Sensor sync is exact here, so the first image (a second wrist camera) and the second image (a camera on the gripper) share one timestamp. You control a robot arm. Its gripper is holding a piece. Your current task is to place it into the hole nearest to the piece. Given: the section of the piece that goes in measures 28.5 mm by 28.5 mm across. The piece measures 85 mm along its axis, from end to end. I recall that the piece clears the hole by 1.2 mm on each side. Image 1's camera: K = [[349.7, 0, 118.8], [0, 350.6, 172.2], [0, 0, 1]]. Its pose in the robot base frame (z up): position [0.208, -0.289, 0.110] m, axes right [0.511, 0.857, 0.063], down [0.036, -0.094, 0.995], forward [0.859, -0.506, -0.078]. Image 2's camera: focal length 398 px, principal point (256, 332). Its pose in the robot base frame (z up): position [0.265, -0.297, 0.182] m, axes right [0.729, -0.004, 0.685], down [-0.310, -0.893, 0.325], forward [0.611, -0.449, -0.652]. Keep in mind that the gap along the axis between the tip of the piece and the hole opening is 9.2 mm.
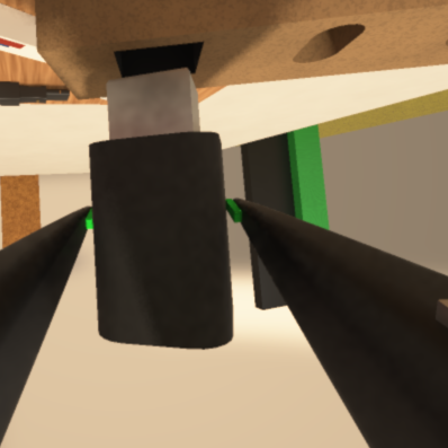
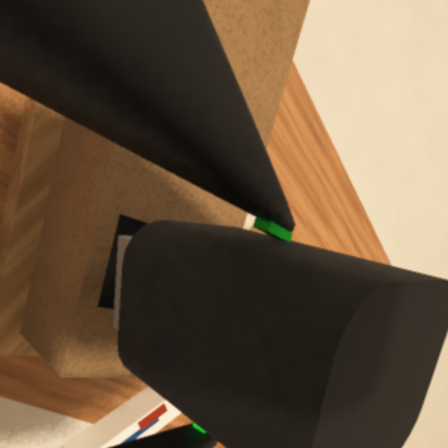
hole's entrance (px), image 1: (158, 63)
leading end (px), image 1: (155, 85)
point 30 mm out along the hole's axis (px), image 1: (164, 141)
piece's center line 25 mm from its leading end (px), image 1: (159, 151)
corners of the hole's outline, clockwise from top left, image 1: (113, 51), (204, 41), (195, 73), (122, 80)
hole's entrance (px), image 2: (149, 270)
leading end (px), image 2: (154, 280)
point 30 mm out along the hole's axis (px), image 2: (200, 293)
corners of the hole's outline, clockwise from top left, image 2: (119, 213), (196, 238), (174, 317), (97, 307)
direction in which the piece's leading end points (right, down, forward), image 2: [-0.70, -0.34, 0.63]
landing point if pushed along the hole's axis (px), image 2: (140, 274)
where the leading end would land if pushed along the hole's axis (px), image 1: (153, 61)
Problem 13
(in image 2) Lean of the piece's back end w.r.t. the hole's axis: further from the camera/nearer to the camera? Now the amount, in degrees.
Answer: 1° further
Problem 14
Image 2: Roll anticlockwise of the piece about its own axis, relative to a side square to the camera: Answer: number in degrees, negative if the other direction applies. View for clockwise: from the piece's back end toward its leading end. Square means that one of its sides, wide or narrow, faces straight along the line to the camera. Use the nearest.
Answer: 23
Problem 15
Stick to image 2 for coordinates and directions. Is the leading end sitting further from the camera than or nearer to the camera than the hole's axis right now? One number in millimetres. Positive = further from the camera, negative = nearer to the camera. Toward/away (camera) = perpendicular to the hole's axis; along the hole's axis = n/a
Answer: -3
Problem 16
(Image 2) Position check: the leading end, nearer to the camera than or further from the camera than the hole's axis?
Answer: nearer
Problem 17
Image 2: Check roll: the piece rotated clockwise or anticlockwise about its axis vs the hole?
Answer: anticlockwise
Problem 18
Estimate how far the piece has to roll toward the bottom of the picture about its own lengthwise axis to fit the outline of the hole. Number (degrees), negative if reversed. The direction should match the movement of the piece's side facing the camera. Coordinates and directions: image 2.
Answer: -11
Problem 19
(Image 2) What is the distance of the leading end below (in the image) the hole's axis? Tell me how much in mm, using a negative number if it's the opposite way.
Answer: 2
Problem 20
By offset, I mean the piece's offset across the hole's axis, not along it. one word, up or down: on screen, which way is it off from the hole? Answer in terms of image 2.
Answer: down
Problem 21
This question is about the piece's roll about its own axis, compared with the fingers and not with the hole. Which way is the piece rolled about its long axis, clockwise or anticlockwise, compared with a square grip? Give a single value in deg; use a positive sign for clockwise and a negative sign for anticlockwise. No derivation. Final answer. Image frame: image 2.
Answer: -11
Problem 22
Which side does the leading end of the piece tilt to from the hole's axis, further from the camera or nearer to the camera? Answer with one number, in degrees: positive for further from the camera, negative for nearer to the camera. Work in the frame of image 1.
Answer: -1
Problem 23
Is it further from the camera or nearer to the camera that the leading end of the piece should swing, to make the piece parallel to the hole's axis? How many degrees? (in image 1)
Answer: 1° further
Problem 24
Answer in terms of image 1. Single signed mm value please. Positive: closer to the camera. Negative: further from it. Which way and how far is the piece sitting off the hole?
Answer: 3
